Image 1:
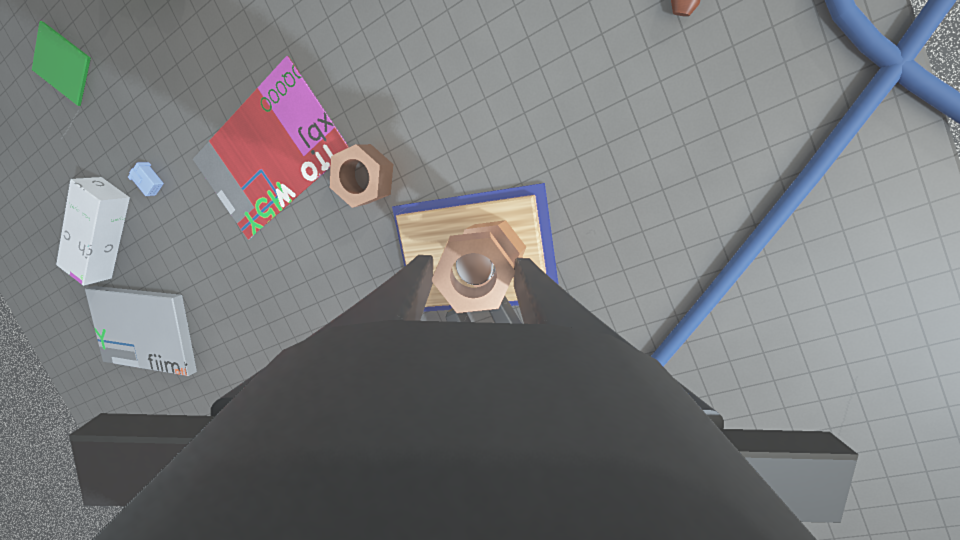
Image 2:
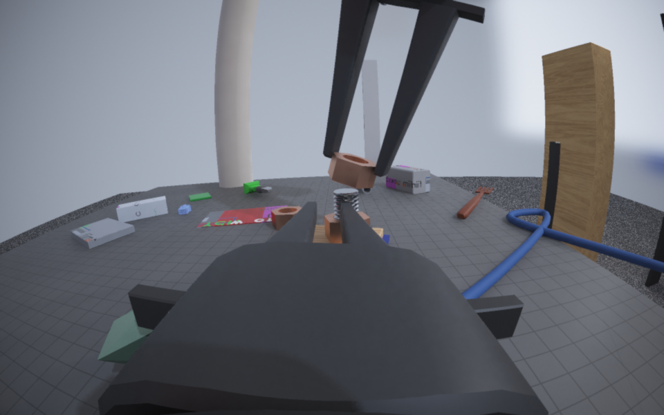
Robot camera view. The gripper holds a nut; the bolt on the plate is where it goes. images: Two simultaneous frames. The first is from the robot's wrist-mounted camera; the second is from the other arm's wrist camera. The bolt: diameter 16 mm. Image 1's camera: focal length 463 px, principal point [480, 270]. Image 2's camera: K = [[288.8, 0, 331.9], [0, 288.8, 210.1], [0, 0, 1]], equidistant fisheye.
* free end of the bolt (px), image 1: [473, 266]
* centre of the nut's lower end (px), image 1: [473, 266]
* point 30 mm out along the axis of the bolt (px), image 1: [445, 288]
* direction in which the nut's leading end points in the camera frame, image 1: [-0.01, -0.24, 0.97]
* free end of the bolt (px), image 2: [345, 190]
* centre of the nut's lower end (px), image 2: [349, 180]
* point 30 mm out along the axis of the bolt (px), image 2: [344, 141]
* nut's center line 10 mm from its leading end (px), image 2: [354, 164]
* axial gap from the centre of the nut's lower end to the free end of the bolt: 6.2 mm
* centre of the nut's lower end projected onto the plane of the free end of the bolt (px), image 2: [349, 190]
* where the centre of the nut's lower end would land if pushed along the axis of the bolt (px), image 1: [478, 262]
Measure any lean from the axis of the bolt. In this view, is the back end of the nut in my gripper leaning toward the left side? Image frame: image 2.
No
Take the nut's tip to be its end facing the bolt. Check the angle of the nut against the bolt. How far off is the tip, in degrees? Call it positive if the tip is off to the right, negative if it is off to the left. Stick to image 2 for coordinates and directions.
-16.8°
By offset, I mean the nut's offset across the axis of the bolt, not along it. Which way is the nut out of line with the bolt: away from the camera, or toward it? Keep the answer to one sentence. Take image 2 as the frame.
It is out of line away from the camera.
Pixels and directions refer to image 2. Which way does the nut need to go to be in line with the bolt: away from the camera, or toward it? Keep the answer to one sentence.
It needs to go toward the camera.
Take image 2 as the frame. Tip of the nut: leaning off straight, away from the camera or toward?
Away
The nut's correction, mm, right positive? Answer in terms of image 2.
-2.5 mm
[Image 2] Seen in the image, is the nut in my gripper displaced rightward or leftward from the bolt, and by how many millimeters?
Rightward, 2.5 mm
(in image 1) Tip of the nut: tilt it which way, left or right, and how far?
17.9° to the right
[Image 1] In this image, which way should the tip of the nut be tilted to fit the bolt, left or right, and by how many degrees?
Right, 17.9 degrees
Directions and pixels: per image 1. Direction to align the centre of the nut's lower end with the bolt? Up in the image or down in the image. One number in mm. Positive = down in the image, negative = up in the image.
1.6
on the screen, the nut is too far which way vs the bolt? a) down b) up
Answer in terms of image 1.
b
